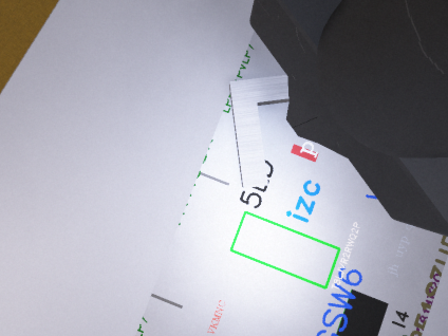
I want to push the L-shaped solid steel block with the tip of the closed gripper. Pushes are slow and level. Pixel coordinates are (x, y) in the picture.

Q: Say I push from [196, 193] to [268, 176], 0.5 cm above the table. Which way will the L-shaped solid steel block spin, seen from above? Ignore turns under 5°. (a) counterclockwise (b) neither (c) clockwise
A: a
